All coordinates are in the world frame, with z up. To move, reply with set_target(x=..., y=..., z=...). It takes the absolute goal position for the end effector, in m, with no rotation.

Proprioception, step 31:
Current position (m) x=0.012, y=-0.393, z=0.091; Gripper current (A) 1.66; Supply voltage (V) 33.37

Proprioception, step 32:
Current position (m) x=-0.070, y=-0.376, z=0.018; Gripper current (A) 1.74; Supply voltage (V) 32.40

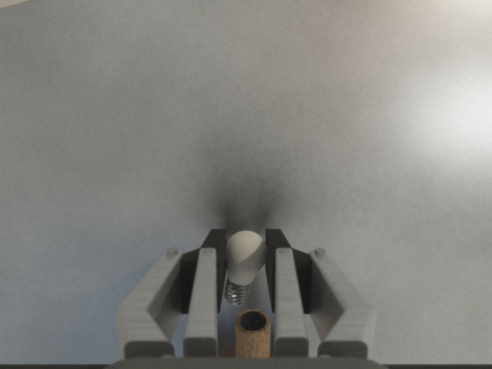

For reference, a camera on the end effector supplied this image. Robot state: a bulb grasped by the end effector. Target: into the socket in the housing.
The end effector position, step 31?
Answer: x=0.012, y=-0.393, z=0.091
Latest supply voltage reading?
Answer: 32.40 V
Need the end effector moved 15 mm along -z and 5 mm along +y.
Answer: set_target(x=-0.070, y=-0.371, z=0.003)
